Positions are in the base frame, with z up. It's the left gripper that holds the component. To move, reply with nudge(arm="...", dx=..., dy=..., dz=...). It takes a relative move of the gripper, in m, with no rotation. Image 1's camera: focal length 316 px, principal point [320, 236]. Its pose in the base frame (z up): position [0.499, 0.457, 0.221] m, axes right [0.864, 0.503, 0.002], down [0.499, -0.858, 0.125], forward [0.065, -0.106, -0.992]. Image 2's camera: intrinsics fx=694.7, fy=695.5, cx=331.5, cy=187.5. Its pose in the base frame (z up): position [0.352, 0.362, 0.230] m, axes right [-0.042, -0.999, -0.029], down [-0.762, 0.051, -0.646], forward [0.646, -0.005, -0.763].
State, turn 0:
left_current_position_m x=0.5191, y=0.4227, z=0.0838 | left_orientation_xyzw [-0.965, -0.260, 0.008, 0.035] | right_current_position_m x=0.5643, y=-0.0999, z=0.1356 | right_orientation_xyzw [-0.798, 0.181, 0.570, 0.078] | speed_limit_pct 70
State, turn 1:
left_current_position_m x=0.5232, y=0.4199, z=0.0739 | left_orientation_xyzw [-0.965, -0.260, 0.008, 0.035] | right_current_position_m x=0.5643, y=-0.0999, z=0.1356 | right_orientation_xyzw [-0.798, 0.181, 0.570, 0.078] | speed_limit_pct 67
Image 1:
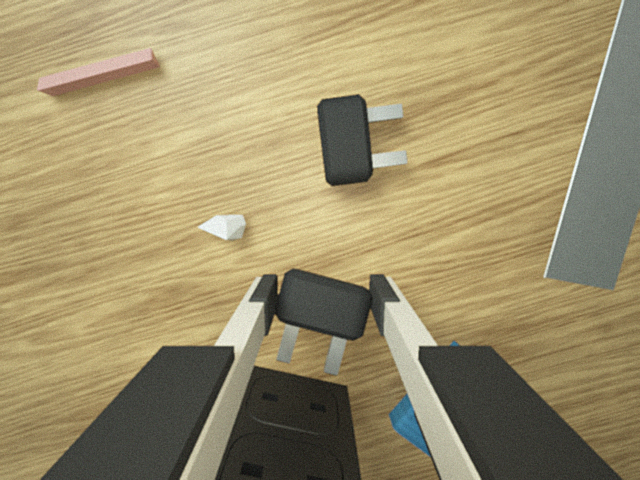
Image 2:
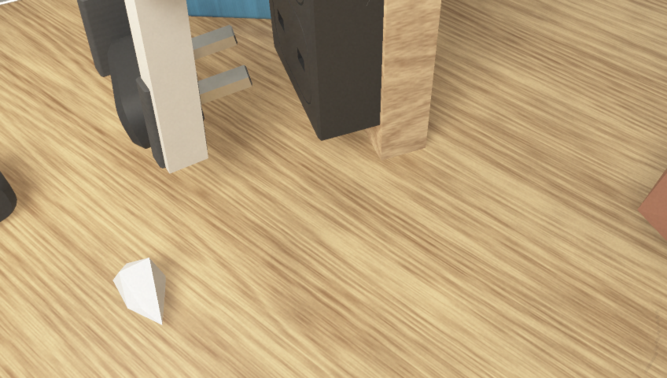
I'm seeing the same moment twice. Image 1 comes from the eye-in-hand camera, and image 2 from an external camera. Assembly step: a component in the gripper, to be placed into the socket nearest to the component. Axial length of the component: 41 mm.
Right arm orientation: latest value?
[-0.798, 0.181, 0.570, 0.078]
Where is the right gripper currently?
x=0.5643, y=-0.0999, z=0.1356
